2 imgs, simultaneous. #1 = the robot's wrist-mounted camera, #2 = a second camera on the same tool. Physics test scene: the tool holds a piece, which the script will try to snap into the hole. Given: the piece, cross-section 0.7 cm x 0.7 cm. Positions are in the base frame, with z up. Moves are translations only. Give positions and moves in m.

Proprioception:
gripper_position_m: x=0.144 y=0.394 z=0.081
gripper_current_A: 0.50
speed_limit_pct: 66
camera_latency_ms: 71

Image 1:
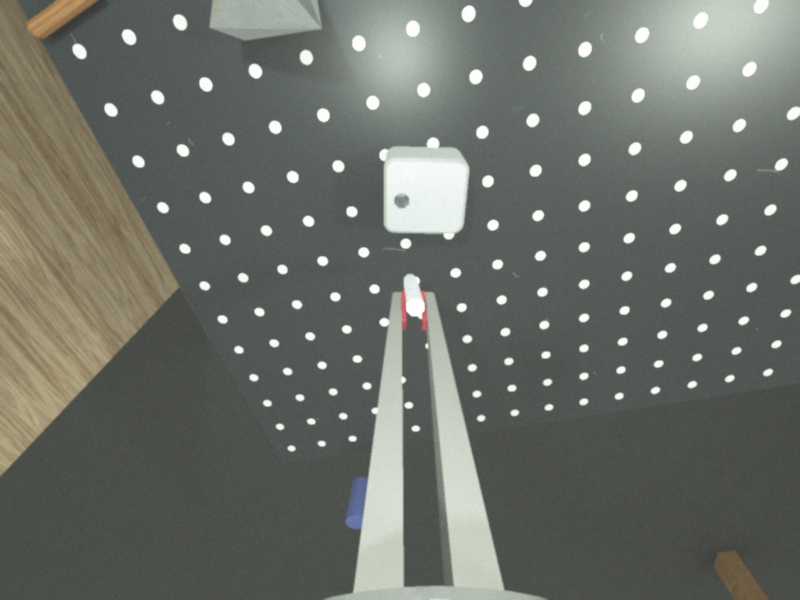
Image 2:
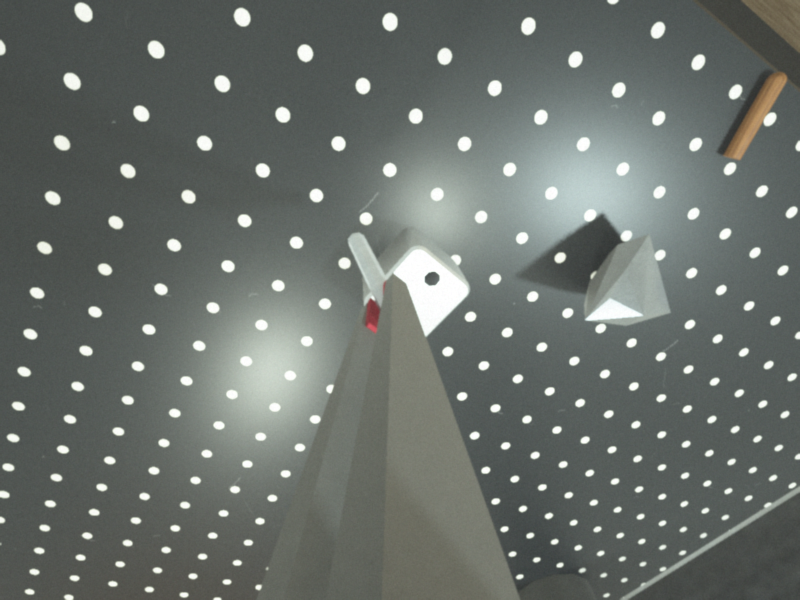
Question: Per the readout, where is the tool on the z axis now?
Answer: 0.081
